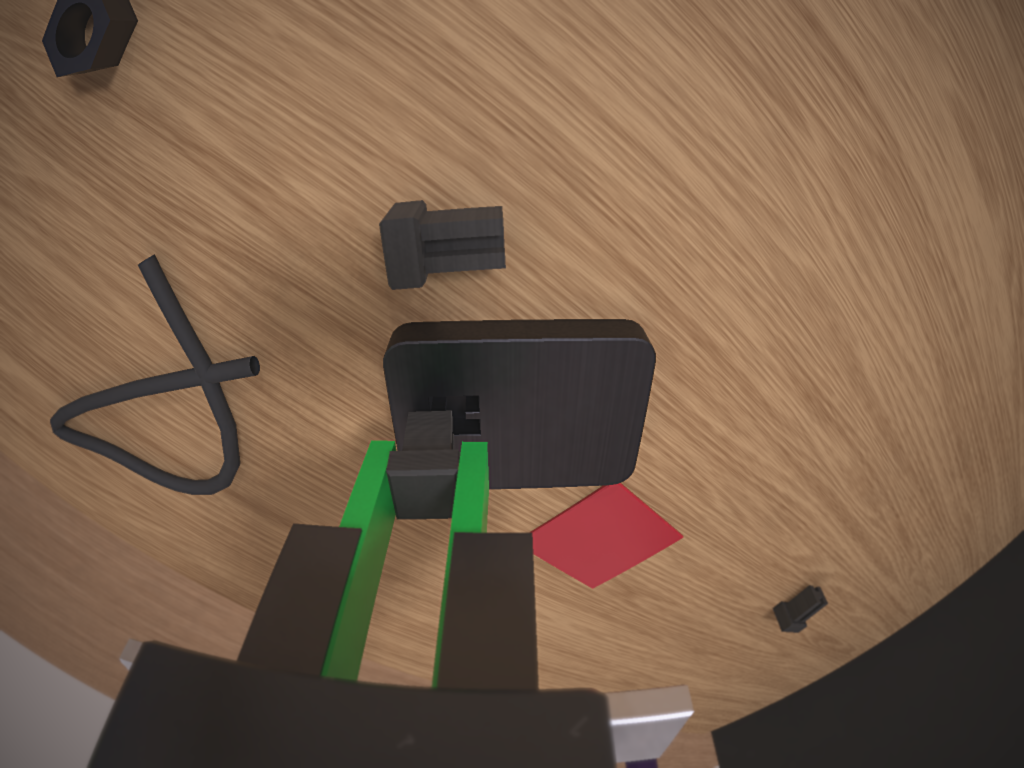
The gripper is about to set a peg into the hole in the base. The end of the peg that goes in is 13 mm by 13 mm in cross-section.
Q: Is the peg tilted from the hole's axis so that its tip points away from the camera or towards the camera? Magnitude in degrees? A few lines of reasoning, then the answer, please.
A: If it were straight, the peg would be seen about 39° from end-on
It's seen about 38° from end-on
Its back end leans 39 - 38 = 1° towards the camera, so its tip points away from the camera
Final answer: 1° away
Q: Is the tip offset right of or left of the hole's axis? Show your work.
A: Tip at (432, 428), hole at (455, 416)
Gap along the axis ≈ 2.0 mm
Pushed straight in, it lands at (432, 424)
Its miss has a component of 21.3 px left
Scale that way ≈ 3.26 px/mm
Offset = 21.3 / 3.26 = 6.5 mm
Final answer: left
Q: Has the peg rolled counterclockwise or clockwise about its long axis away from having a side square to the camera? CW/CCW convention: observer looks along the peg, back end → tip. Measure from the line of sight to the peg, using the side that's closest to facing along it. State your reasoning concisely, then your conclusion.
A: Across its tip, its midline runs from (411, 429) to (453, 427)
Square to the camera, that would run from (410, 426) to (453, 430)
So it's rolled about 10° counterclockwise
Final answer: counterclockwise
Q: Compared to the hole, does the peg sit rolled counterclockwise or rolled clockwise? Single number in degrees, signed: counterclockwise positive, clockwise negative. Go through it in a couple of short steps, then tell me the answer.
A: Across its tip, its midline runs from (411, 429) to (453, 427)
Matched to the hole, that would run from (411, 429) to (453, 427)
So it's rolled about 0°
Final answer: 0
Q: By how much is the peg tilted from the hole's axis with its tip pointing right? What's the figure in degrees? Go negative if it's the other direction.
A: -1
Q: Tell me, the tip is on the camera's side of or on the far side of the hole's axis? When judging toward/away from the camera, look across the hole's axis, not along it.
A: far side
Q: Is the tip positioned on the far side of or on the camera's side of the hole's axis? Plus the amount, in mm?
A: 4.2 mm to the far side
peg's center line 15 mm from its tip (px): (428, 460)
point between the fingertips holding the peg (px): (431, 464)
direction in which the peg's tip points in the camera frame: [-0.07, -0.54, 0.84]
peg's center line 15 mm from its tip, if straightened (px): (427, 461)
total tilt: 2°
